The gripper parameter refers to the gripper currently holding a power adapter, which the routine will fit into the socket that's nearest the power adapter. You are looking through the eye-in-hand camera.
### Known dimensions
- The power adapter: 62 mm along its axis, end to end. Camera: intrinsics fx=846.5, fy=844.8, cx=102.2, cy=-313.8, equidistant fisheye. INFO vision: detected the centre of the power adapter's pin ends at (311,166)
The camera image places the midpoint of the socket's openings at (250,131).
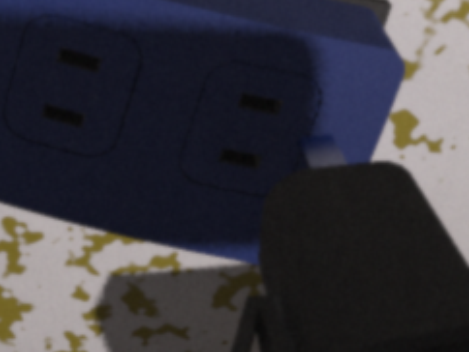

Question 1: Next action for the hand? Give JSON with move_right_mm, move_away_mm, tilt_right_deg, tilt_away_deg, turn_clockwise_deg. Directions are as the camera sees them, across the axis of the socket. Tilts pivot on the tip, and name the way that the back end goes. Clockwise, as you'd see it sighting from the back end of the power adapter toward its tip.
{"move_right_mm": -10.0, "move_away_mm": -5.3, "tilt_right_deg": -5, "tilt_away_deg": -3, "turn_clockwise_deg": 14}
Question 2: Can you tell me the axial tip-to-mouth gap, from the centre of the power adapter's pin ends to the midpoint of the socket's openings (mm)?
9.2
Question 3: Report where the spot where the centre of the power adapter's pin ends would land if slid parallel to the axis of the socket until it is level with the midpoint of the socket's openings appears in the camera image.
(305,143)
